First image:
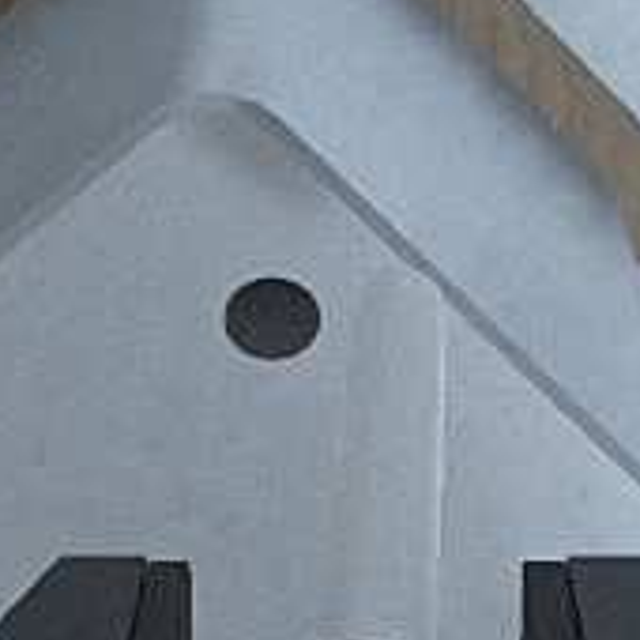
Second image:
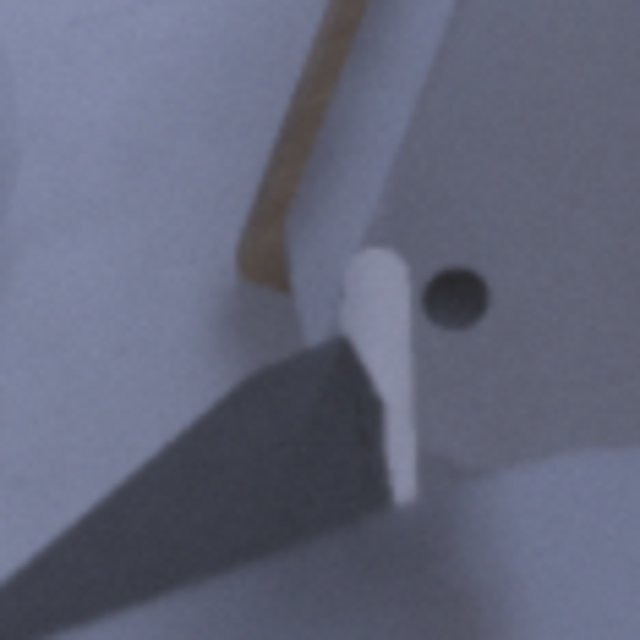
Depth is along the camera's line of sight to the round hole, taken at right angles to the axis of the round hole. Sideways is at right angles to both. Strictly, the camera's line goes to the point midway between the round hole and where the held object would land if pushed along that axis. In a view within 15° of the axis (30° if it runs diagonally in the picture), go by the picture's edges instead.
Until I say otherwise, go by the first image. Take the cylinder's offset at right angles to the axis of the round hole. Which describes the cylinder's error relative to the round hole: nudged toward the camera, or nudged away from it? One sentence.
It's nudged toward the camera.
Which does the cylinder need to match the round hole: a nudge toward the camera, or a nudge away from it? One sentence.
It needs a nudge away from the camera.
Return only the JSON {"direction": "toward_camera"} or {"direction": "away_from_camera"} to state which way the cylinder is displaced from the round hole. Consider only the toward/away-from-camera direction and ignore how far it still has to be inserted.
{"direction": "toward_camera"}
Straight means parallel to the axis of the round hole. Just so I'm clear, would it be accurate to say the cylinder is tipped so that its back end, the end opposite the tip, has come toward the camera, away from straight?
Yes
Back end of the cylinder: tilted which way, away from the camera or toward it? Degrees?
Toward the camera, 10°
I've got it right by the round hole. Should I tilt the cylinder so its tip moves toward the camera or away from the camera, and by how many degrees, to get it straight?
Tip toward the camera, 10°
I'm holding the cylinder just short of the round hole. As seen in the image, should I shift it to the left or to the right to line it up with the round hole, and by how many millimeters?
To the left, 8.6 mm
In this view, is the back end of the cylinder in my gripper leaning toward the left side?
Yes
